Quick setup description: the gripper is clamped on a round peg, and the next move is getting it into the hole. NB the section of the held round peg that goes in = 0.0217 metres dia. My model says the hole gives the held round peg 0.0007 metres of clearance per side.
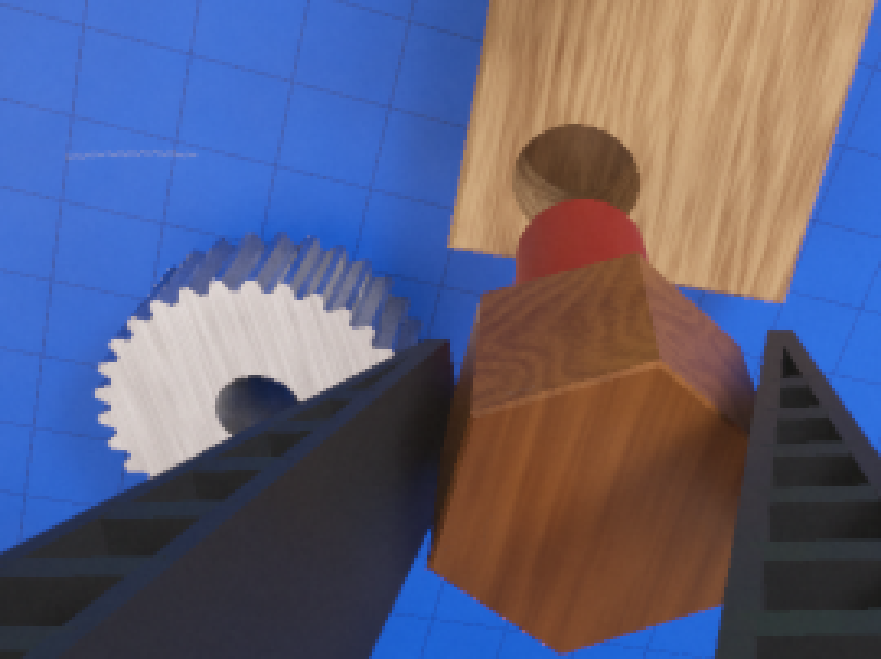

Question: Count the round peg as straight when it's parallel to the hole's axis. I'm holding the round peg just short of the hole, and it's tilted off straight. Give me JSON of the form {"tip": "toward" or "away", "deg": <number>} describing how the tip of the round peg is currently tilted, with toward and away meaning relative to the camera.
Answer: {"tip": "away", "deg": 2}
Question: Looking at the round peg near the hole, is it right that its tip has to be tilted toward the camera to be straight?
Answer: Yes
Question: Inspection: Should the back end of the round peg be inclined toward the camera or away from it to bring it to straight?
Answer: The back end should be inclined 2° away from the camera.
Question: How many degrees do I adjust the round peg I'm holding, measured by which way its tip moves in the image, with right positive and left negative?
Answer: 4°
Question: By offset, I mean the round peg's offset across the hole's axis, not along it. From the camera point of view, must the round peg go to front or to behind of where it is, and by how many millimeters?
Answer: To front, 5.1 mm
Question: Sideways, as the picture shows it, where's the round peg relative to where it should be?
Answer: Too far right
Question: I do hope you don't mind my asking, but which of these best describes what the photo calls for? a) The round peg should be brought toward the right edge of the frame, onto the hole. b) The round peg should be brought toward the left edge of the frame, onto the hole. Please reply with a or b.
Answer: b
